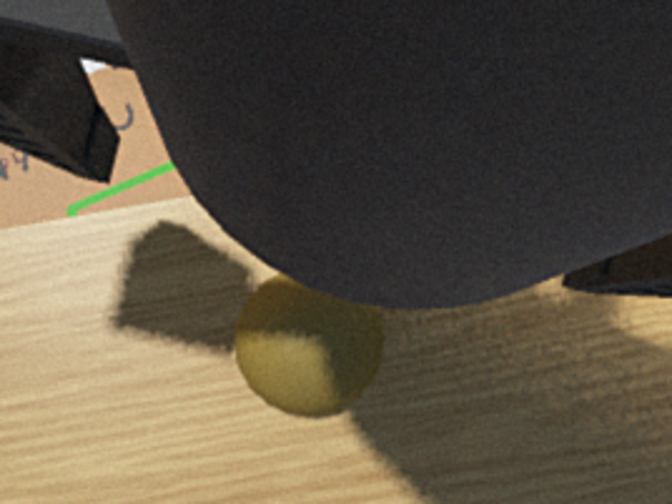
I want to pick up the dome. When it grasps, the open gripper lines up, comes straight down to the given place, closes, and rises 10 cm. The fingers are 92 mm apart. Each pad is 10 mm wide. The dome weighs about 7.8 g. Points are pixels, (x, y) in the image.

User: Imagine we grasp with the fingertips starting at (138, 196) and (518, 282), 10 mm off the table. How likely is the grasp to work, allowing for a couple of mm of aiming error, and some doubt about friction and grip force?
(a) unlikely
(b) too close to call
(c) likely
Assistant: a
